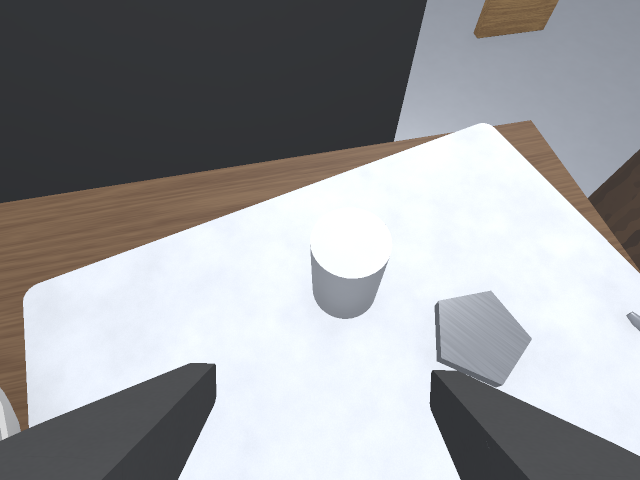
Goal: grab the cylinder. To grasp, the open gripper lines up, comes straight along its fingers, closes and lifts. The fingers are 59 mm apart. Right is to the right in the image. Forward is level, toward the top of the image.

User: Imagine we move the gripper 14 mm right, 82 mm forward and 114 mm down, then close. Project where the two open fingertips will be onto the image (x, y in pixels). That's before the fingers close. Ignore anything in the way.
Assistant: (298, 278) and (387, 280)

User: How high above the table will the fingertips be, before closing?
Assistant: 71 mm

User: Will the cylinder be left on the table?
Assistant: Yes
